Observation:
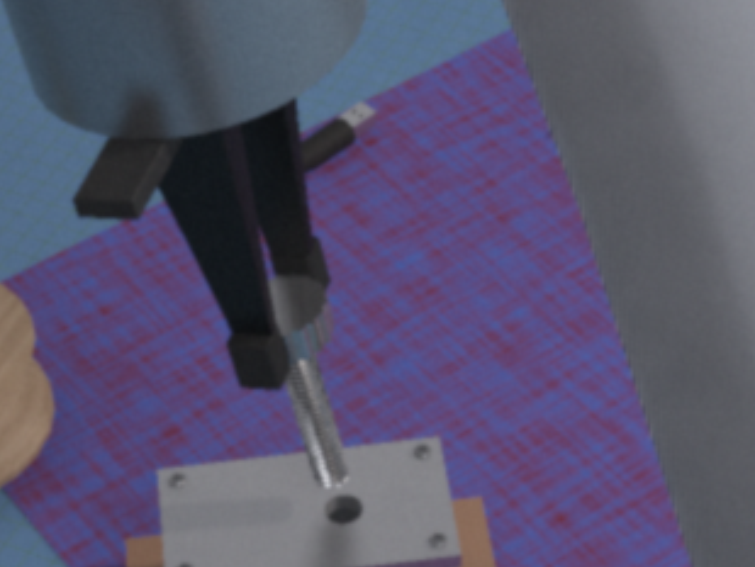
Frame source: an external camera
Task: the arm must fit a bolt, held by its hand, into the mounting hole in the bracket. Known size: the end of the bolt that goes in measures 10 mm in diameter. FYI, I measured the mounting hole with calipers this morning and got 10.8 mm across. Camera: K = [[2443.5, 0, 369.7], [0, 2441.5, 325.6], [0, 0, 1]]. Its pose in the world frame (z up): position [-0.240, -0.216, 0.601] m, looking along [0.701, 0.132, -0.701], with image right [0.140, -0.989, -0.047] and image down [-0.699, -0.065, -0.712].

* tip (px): [332, 476]
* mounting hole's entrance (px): [343, 509]
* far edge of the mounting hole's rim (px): [342, 494]
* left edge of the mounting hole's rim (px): [324, 510]
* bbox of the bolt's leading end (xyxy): [315, 463, 349, 488]
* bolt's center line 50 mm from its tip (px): [293, 344]
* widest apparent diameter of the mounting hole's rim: 39 px
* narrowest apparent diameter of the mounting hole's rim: 29 px
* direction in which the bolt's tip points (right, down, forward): [0.19, 0.73, 0.66]
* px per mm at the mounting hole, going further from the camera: 2.7
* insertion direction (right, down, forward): [0.05, 0.71, 0.70]
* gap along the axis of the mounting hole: 11.6 mm
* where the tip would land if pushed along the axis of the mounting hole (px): [334, 504]
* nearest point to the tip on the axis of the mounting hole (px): [341, 481]
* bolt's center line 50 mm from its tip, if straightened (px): [320, 347]
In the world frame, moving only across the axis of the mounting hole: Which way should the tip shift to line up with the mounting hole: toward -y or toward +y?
-y
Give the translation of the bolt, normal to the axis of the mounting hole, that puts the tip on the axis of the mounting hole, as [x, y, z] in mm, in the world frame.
[-1.5, -2.8, 0.0]
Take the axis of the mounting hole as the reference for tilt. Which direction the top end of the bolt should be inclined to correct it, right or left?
It should be inclined to the right.
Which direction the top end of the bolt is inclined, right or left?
It is inclined to the left.
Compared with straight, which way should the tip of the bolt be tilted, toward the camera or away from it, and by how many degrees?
Away from the camera, 3.2°
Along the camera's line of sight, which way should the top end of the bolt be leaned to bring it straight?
Toward the camera
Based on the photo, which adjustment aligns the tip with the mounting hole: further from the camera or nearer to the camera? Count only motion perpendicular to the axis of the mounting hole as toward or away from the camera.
nearer
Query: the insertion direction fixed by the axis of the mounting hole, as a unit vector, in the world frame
[0.00, 0.00, -1.00]
